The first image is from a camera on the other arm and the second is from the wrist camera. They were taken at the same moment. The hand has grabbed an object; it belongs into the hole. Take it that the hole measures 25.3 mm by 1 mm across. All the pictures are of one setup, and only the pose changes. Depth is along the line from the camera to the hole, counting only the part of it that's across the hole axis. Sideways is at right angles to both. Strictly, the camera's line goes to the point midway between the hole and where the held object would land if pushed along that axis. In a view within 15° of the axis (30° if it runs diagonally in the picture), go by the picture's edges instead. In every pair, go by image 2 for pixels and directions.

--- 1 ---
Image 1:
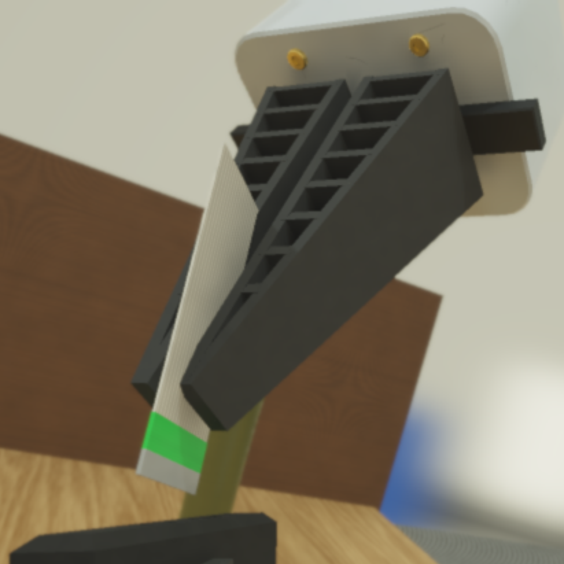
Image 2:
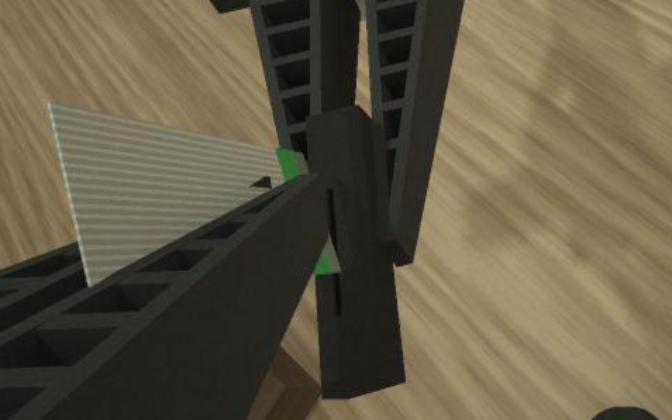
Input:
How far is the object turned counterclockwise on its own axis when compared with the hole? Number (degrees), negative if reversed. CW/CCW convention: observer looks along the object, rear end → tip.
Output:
+10
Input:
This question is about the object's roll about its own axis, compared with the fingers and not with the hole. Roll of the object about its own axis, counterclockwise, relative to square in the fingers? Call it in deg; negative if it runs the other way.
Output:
+23
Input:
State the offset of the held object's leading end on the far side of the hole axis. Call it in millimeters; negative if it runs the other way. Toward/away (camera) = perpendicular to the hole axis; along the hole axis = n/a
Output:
+4.1
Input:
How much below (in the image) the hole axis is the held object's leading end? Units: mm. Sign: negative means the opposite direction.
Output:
-4.8
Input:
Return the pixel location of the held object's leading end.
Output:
(320,211)

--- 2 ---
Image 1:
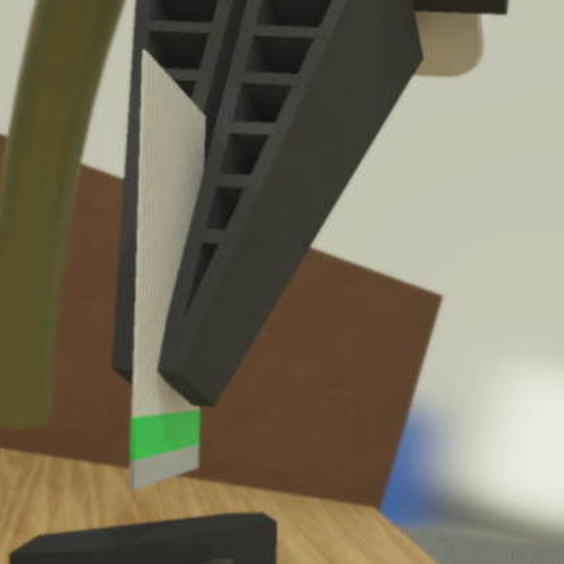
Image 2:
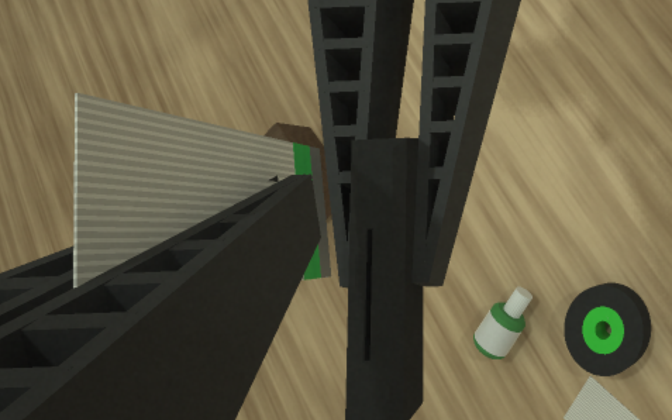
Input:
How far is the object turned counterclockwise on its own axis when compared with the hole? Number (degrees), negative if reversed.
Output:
+11
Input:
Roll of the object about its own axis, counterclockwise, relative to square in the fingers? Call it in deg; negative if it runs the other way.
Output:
+11
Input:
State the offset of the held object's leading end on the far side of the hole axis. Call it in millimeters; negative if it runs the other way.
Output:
+0.4
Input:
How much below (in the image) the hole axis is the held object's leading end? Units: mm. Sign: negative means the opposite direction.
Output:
-18.5
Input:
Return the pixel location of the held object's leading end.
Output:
(323,211)
